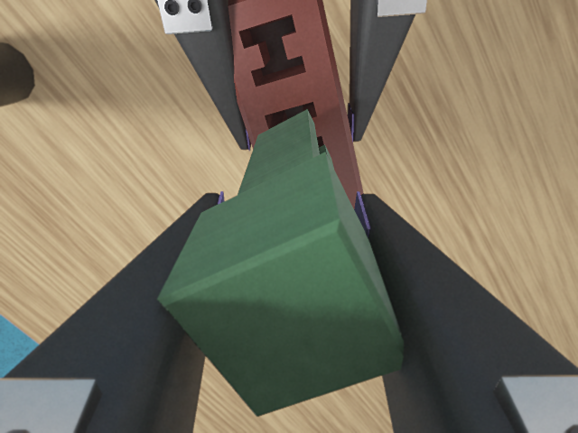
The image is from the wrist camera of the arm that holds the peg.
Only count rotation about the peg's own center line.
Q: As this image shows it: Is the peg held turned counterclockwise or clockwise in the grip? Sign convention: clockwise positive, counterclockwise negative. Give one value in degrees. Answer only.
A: -28
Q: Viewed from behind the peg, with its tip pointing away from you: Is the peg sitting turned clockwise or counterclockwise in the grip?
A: counterclockwise
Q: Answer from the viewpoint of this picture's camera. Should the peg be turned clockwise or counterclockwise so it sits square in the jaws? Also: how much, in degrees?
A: 28° clockwise
